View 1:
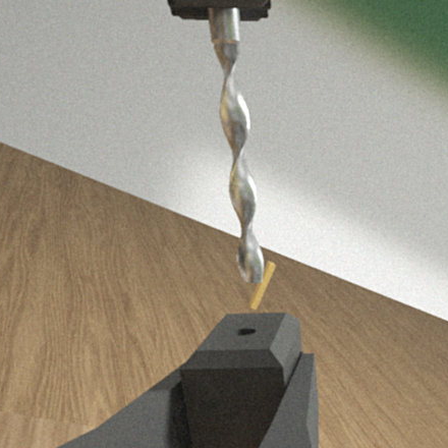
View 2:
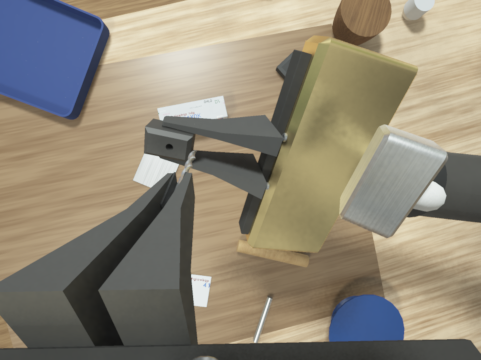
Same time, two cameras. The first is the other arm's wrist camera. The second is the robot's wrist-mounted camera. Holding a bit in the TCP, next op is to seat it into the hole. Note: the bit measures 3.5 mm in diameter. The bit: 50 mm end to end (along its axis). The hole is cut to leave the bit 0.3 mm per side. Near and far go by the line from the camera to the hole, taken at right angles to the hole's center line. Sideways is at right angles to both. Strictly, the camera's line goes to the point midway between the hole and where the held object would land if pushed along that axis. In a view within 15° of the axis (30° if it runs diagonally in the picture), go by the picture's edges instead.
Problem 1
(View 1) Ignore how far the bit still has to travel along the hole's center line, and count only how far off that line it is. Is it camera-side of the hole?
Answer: Yes.
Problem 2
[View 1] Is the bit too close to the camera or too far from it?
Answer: Too close
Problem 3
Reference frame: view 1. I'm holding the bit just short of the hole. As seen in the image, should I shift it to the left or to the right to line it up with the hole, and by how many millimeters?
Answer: To the left, 2.0 mm
